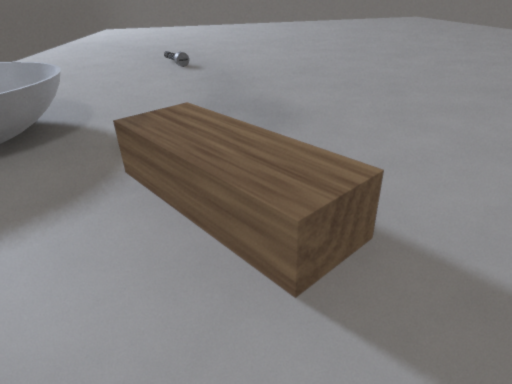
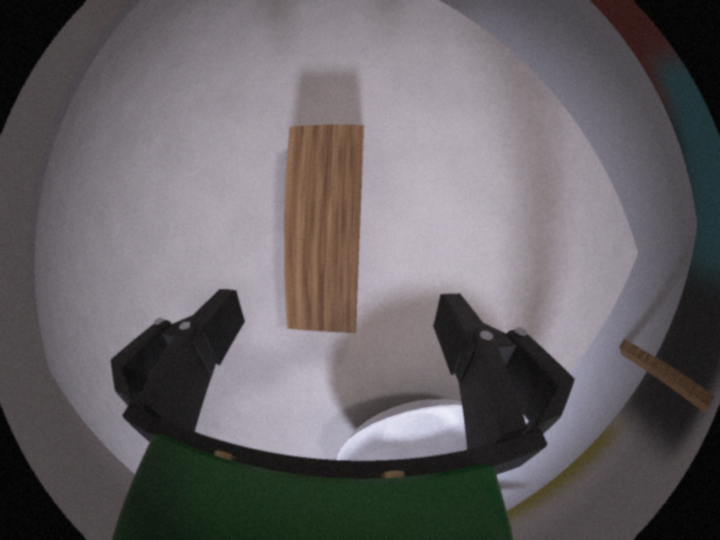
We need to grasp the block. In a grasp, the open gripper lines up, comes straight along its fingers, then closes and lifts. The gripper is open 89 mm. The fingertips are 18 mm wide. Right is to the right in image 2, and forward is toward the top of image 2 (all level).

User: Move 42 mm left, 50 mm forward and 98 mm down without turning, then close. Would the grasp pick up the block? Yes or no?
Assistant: No
